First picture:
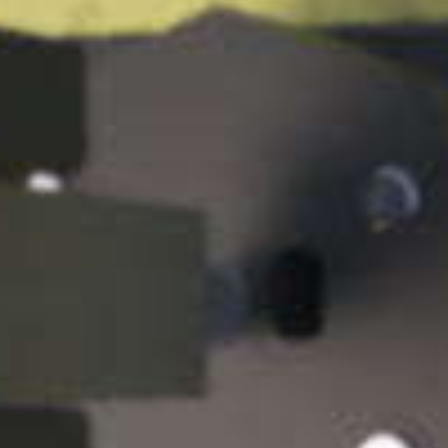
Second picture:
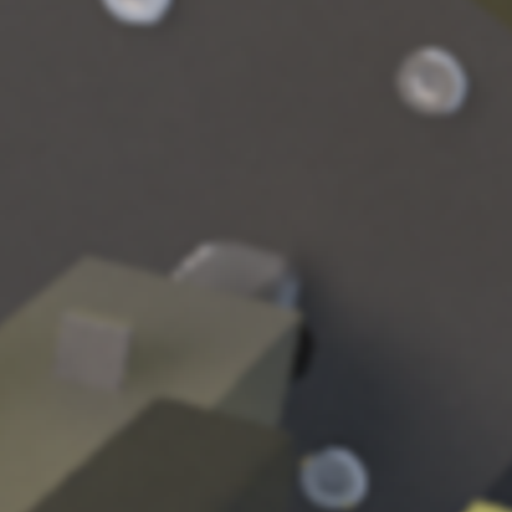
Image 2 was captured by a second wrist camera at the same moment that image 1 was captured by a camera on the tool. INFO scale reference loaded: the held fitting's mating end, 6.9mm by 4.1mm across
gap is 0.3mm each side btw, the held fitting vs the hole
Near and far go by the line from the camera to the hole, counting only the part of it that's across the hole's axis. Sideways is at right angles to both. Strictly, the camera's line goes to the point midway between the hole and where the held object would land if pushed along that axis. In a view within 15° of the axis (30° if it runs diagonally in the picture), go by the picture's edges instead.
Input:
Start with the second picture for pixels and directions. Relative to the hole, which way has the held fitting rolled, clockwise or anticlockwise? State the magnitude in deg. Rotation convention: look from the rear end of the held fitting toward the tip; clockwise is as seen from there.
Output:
Anticlockwise, 1.6°
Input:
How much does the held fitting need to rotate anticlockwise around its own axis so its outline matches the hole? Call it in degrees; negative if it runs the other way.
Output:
-1.6
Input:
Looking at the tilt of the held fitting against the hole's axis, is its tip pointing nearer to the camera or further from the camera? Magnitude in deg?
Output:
Further, 1.3°
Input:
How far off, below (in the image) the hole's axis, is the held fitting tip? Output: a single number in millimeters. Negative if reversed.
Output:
-3.8
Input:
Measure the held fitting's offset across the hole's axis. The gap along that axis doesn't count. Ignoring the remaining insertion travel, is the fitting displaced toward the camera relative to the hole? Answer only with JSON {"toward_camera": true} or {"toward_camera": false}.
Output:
{"toward_camera": true}
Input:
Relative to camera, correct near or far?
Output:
Far
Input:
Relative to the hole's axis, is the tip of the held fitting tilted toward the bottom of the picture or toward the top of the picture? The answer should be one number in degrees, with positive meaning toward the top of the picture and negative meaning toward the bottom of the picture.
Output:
1.6
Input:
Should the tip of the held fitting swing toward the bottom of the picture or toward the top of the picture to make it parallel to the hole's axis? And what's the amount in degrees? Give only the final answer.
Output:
Down, 1.6°
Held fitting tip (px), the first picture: (232, 307)
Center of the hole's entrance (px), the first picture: (297, 294)
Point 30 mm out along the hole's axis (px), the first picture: (114, 298)
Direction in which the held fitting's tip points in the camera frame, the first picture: [0.40, 0.05, 0.91]
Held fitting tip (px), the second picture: (259, 267)
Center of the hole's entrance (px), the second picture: (260, 341)
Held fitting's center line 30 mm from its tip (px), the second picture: (56, 461)
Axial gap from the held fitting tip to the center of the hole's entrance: 0.2 mm
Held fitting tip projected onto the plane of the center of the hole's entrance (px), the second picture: (260, 266)
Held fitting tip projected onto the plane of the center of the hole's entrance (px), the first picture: (233, 307)
